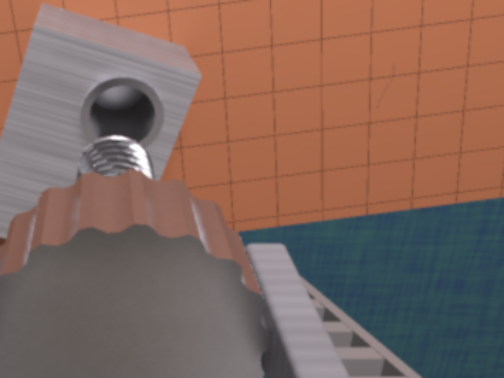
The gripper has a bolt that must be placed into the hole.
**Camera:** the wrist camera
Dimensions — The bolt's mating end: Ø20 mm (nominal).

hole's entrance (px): [122, 116]
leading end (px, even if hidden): [115, 167]
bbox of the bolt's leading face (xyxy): [80, 136, 149, 197]
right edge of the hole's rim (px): [155, 112]
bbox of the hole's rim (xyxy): [89, 86, 155, 146]
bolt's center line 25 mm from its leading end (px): [117, 228]
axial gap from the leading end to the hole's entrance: 29.2 mm
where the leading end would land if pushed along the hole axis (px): [109, 119]
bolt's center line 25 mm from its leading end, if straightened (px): [121, 226]

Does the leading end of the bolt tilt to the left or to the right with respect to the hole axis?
right

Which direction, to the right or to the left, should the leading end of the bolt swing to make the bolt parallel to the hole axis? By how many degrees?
2 degrees left
